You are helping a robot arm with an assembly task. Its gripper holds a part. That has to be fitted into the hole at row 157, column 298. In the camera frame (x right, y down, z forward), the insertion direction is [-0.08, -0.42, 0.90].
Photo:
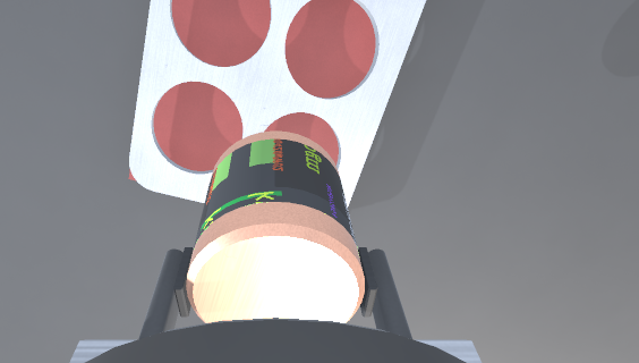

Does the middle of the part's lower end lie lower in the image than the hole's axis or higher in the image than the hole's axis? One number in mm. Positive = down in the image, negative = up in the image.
-7.2

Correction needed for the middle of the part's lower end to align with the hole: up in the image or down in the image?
Down
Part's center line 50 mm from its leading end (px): (275, 292)

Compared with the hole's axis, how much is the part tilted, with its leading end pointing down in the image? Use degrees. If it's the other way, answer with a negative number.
-15

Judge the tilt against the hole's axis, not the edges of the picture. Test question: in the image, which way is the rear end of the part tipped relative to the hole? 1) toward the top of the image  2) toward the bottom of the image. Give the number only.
2
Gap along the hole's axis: 78.3 mm
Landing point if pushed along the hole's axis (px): (263, 144)
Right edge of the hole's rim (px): (341, 156)
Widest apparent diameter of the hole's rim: 87 px
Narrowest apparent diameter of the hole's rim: 83 px
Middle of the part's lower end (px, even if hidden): (275, 189)
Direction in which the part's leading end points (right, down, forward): [0.00, -0.64, 0.77]

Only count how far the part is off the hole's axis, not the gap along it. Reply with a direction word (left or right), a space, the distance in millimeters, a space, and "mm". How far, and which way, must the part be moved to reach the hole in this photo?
right 19.3 mm

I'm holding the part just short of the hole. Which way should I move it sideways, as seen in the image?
Right.

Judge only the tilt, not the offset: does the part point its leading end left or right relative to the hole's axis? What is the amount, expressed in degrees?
Right, 5°
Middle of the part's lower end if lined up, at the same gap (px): (327, 206)
